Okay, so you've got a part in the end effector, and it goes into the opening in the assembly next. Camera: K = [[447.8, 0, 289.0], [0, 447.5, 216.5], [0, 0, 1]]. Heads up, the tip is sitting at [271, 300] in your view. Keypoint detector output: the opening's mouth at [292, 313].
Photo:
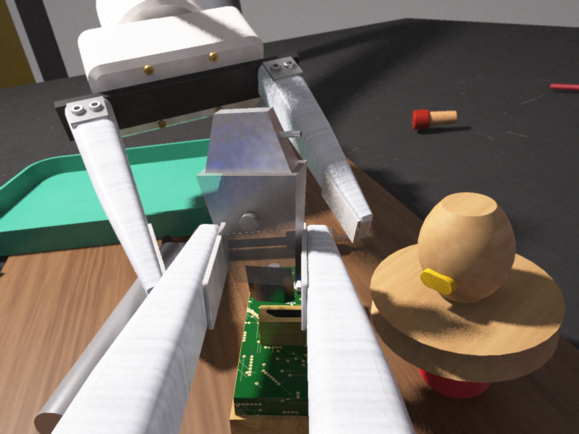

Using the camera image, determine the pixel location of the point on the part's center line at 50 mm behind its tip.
[248, 148]
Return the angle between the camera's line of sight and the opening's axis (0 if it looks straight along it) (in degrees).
49°
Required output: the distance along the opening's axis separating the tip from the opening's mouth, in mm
5.0 mm
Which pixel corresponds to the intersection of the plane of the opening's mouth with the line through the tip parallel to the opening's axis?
[272, 312]
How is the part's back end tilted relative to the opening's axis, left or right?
Left
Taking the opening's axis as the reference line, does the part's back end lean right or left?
Left
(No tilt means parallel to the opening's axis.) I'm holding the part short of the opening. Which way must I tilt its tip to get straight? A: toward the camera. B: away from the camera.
B
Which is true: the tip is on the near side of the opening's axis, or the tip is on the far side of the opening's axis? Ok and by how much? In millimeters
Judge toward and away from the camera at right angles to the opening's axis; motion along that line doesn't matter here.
Far side, 0.6 mm
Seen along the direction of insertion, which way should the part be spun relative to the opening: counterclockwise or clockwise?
It should be spun counterclockwise.
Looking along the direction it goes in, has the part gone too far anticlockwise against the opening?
No
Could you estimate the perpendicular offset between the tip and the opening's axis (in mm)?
6.5 mm
